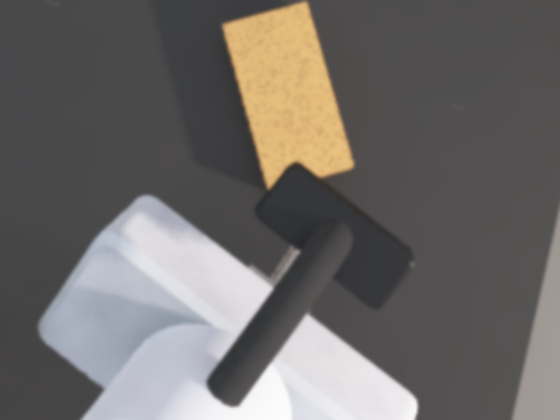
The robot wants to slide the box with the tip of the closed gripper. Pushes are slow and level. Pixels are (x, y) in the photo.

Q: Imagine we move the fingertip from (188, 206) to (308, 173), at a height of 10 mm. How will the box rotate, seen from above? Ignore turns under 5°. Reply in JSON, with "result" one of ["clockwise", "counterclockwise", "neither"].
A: {"result": "counterclockwise"}
